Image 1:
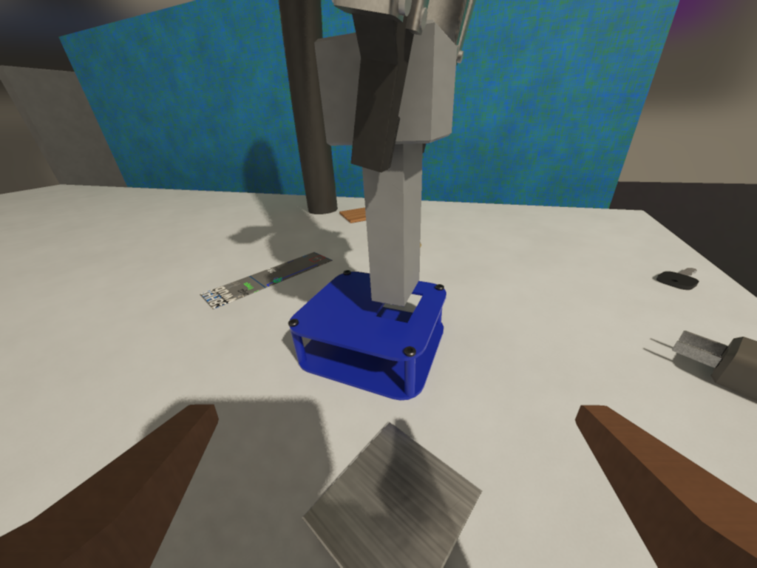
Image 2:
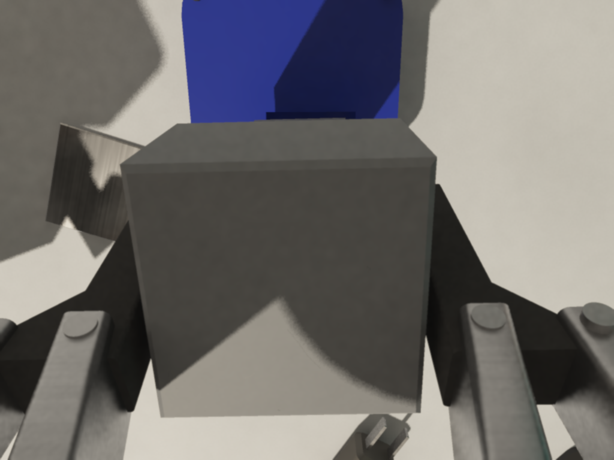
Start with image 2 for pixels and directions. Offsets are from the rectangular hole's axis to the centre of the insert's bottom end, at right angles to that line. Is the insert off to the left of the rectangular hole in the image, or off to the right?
It's off to the left.
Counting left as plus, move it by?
-3 mm
